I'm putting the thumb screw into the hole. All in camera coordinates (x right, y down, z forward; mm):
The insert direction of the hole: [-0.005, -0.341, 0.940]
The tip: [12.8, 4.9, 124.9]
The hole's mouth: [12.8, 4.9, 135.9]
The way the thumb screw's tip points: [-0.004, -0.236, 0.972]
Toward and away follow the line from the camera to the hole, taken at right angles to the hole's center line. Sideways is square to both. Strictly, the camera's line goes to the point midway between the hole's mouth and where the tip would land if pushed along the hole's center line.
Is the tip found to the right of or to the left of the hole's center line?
right
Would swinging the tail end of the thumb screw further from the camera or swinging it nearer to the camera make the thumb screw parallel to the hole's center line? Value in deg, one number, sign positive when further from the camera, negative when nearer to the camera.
6
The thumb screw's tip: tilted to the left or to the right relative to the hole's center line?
left
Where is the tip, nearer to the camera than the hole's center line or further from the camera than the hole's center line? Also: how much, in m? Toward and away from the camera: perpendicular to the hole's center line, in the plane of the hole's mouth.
0.004 m nearer
